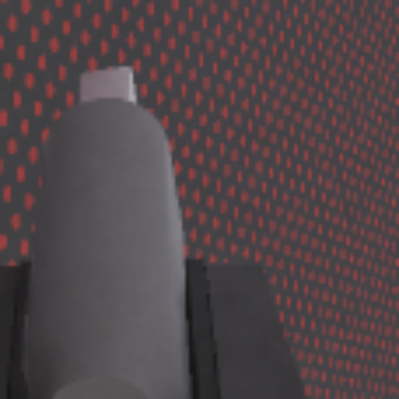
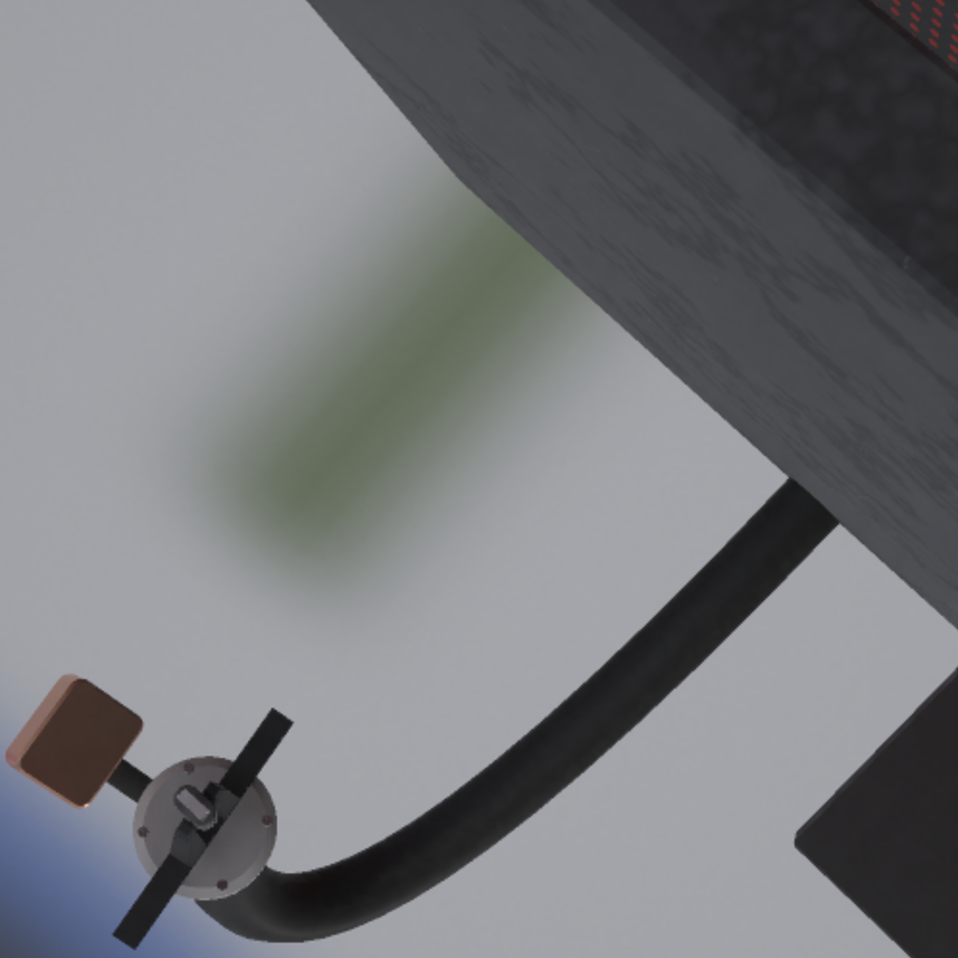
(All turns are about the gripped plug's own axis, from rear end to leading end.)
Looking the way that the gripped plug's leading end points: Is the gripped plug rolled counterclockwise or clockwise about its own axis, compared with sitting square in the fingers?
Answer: counterclockwise
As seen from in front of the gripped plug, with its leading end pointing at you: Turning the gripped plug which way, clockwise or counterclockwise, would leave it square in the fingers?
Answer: counterclockwise
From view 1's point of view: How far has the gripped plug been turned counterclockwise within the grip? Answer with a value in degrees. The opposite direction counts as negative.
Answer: 9
